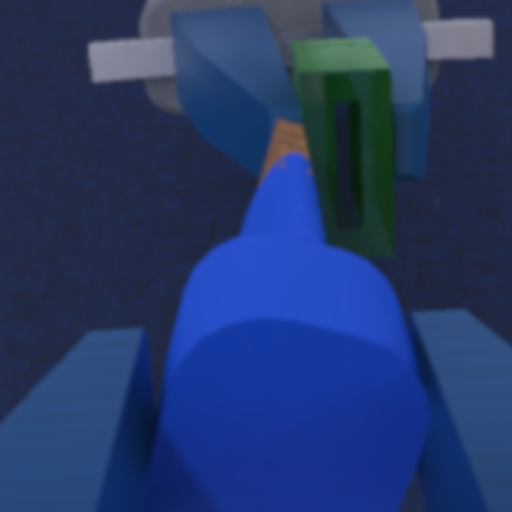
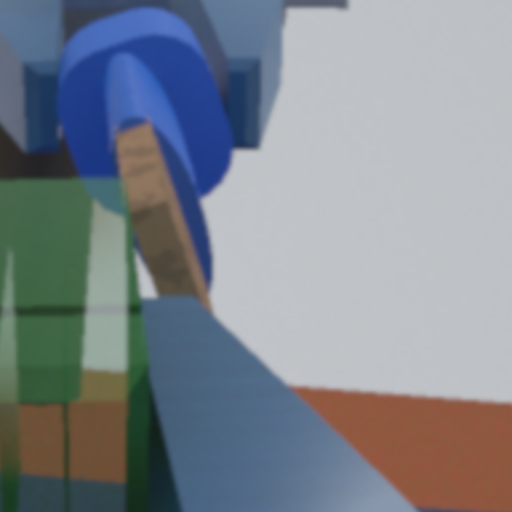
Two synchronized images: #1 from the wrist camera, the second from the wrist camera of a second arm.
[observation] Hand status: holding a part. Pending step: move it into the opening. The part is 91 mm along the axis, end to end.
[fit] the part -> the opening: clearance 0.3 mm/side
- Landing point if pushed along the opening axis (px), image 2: (190, 351)
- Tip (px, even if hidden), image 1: (271, 186)
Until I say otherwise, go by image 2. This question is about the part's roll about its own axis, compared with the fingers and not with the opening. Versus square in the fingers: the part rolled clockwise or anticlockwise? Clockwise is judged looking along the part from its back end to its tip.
Clockwise
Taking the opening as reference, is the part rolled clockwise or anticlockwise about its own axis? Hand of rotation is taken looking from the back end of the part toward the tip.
Clockwise
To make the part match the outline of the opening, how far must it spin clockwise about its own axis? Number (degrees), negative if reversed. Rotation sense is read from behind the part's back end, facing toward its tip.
-19
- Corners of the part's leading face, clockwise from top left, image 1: (276, 120), (300, 127), (265, 248), (242, 243)
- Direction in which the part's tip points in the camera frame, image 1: [-0.01, -0.45, 0.90]
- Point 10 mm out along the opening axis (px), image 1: (353, 182)
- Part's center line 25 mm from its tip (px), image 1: (273, 232)
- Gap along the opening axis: 11.2 mm
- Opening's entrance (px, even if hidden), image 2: (41, 357)
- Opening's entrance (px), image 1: (348, 167)
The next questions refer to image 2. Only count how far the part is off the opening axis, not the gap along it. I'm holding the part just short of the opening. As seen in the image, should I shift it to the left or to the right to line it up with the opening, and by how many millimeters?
To the left, 14.9 mm
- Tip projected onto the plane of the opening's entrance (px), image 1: (270, 168)
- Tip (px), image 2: (181, 304)
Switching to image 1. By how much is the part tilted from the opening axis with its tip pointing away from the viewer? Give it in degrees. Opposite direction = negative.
0
